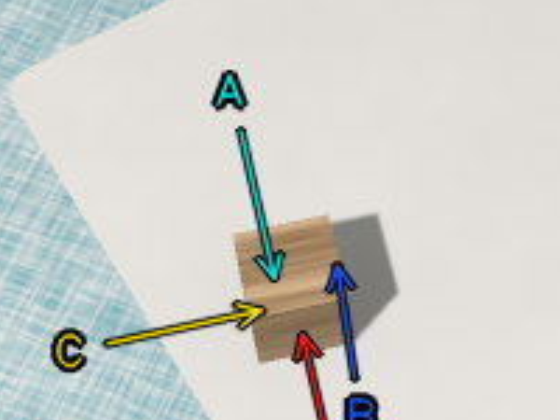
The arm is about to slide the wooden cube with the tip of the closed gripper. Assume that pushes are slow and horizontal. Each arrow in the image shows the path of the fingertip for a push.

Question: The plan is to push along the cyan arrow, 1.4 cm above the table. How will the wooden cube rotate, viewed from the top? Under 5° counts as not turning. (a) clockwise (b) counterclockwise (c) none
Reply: b
